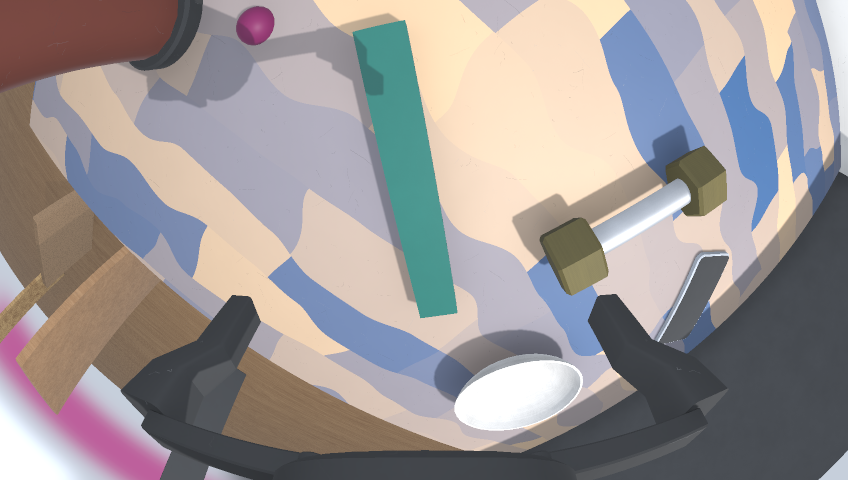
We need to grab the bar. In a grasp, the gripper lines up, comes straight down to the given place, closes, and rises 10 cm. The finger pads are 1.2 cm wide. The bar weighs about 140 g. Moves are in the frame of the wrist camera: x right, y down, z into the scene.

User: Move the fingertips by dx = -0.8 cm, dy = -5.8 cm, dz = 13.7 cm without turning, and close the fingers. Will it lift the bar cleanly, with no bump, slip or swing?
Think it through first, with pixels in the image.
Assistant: Open fingertips: (340, 192) and (487, 191)
Their height above the table: 0.9 cm
Way in: clear.
The fingers overlap it by 1.1 cm from their tips.
Width at the pads: 3.5 cm
Once gripped, the pads press on it about 10° from head-on.
Weight: about 140 g
Center of mass: (413, 188), 0.3 cm horizontally from the middle of where it's gripped
The pads can hold that.
Answer: Yes.

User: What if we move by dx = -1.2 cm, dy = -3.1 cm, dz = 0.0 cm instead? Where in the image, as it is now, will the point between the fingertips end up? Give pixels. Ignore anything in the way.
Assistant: (384, 212)

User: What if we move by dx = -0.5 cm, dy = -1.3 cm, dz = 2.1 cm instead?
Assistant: (409, 267)
